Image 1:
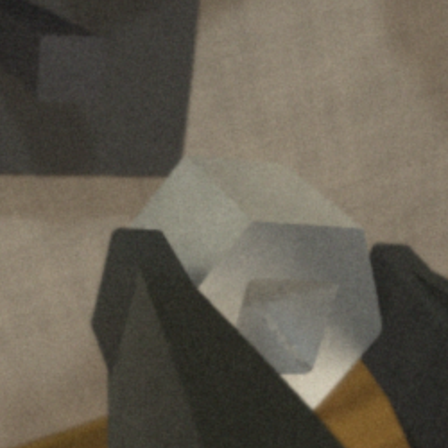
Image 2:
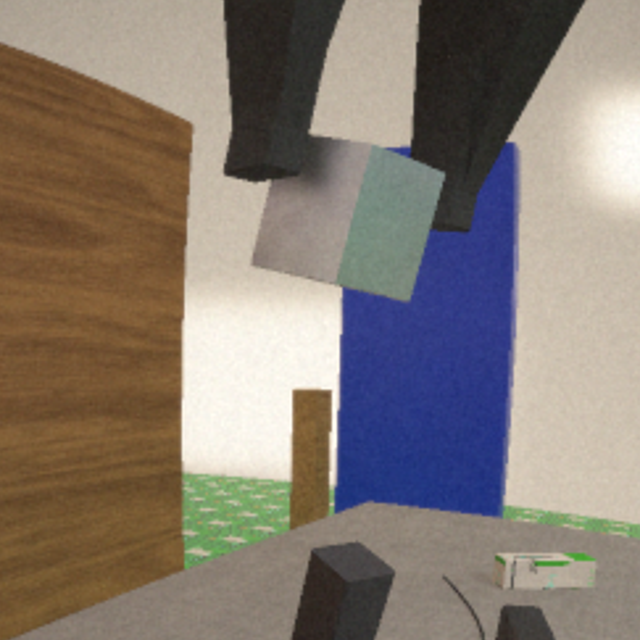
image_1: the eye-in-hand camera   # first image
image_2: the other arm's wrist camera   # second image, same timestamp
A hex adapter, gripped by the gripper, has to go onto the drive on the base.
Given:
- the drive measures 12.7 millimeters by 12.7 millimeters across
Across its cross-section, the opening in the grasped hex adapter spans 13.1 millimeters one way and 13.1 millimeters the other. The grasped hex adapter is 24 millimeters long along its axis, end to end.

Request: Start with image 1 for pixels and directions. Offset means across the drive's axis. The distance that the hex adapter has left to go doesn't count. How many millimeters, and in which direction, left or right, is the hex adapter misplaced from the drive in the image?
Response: 9 mm, right

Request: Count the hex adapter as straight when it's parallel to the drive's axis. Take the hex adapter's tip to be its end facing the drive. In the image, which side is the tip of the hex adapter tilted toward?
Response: Right

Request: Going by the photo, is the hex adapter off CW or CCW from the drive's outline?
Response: It's off 2.3° CW.

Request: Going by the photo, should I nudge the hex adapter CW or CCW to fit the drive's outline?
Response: Nudge it 2.3° CCW.

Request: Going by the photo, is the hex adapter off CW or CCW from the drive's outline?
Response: It's off 2.3° CW.

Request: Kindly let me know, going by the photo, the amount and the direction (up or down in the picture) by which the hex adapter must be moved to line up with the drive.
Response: Up, 15 mm

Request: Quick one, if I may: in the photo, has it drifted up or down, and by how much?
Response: Down, 15 mm

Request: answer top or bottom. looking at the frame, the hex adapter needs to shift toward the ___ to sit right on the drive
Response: top

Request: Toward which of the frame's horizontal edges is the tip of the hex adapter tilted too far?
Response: Toward the top edge

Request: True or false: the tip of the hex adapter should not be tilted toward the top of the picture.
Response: True

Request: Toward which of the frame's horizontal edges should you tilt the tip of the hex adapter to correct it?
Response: Toward the bottom edge
